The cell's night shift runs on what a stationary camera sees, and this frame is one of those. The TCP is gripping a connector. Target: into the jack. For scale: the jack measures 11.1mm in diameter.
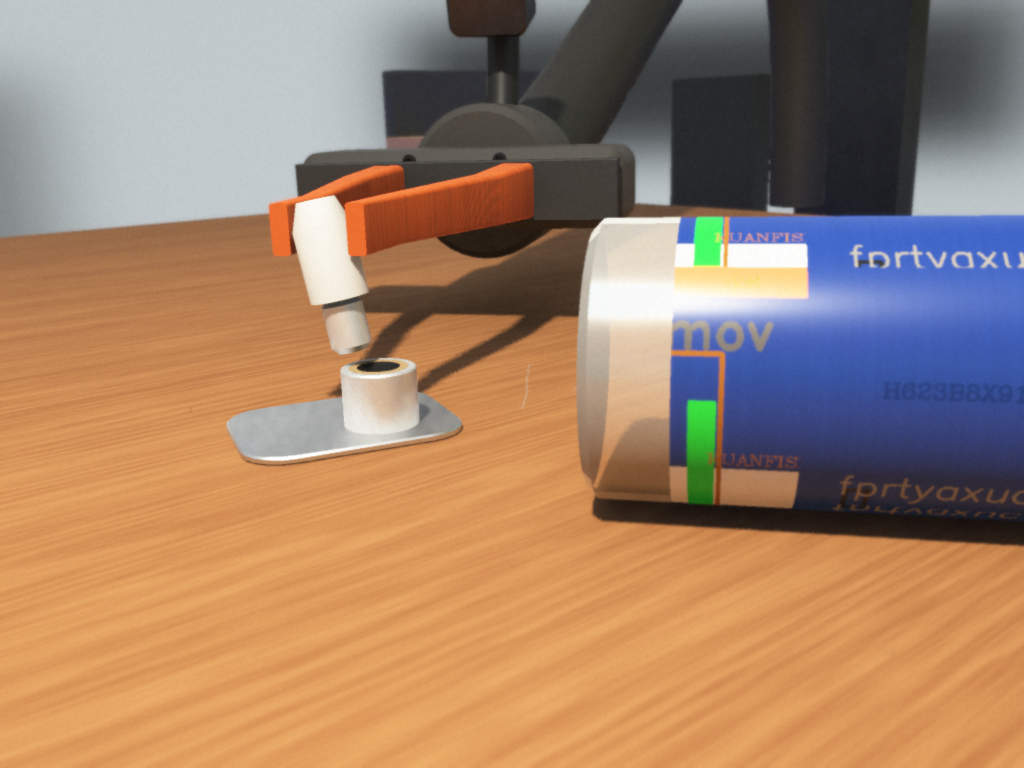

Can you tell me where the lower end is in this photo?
(353, 350)
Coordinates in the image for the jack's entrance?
(378, 366)
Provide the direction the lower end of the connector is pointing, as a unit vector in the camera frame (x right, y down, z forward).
[0.21, 0.95, 0.22]
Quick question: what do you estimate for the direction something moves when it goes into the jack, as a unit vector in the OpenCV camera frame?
[0.03, 0.96, 0.28]
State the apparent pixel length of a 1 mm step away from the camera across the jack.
0.9
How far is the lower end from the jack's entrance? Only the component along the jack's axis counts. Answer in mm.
3.5 mm
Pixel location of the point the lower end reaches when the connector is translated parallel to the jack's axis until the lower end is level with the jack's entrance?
(354, 363)
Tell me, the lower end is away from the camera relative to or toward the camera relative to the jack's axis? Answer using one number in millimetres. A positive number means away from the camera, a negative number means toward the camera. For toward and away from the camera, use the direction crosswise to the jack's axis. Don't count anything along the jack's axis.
+5.0
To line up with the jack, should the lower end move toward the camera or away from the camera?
toward
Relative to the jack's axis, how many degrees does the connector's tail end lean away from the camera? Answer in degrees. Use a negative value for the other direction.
+5
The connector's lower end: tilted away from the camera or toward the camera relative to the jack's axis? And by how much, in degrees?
5 deg toward
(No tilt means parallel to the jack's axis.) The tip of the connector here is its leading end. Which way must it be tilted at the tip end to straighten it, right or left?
left
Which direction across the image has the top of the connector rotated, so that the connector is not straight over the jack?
Left
